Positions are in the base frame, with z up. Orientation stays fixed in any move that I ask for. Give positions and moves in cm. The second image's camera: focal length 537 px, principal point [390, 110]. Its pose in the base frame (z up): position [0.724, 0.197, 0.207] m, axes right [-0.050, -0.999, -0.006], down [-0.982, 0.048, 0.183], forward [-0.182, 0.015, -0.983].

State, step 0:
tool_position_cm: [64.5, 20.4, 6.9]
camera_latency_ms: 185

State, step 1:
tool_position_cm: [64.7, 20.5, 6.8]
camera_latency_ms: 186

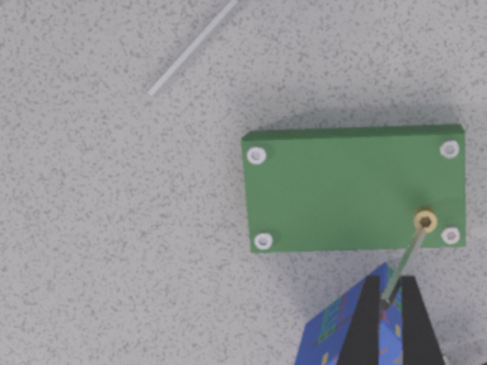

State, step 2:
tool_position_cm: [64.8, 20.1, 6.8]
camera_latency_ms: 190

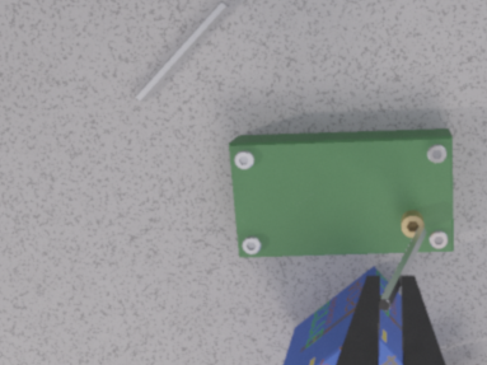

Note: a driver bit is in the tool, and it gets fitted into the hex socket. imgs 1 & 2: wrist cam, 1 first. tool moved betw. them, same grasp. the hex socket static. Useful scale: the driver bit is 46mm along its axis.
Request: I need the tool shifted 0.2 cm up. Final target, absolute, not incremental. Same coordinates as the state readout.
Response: [64.8, 20.1, 7.0]
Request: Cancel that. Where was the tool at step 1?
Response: [64.7, 20.5, 6.8]
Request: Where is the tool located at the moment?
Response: [64.8, 20.1, 6.8]
